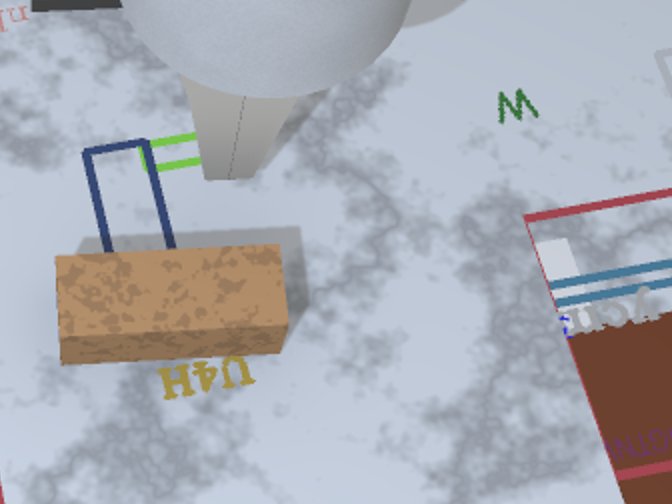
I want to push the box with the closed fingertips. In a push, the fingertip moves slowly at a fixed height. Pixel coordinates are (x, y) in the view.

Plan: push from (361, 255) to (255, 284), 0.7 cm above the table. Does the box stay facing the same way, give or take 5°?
Yes.
